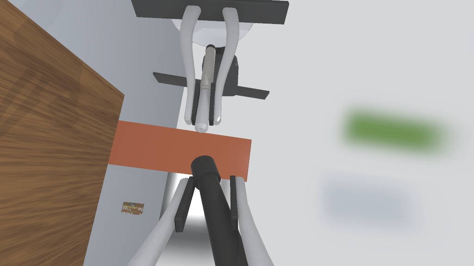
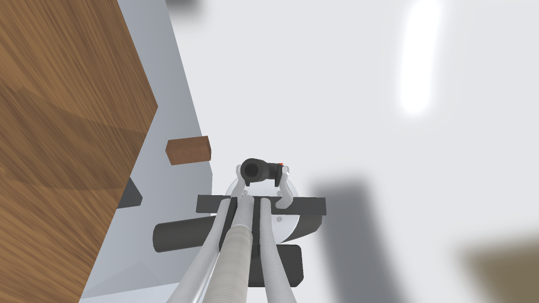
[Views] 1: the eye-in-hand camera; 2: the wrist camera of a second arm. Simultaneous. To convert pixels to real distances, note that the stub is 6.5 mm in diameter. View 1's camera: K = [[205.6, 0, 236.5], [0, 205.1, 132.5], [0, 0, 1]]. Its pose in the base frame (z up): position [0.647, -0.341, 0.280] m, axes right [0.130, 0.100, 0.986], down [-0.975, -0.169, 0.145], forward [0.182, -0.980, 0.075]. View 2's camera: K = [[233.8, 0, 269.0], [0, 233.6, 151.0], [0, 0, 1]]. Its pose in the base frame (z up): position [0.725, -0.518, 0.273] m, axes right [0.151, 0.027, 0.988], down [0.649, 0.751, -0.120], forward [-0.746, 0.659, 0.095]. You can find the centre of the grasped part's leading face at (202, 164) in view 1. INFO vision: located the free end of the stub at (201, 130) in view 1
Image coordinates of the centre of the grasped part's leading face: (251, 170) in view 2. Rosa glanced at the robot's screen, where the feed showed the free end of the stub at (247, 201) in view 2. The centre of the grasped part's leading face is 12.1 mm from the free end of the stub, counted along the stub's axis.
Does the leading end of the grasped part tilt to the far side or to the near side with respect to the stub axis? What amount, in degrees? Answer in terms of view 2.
7° to the near side
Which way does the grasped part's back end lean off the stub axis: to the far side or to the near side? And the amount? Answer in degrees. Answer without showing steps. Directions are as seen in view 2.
7° to the far side
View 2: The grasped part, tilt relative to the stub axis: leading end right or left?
Left
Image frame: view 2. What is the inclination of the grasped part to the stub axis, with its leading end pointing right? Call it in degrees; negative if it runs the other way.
-19
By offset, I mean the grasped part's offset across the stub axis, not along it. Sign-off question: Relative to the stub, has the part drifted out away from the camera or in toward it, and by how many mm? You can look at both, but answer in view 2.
In toward the camera, 10.7 mm
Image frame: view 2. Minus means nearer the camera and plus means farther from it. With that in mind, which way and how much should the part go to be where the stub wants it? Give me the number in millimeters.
+10.7 mm
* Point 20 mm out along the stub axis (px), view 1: (196, 164)
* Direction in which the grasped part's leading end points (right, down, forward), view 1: [-0.33, -0.53, 0.78]
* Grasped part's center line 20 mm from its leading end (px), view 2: (263, 170)
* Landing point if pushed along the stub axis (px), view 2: (249, 175)
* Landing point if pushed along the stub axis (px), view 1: (204, 145)
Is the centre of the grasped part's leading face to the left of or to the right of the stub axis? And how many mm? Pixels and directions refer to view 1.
2.5 mm right
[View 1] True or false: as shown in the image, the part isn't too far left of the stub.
True
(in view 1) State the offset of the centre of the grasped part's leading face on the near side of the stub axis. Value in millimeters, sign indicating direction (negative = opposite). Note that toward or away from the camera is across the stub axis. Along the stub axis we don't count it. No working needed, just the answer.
-10.6
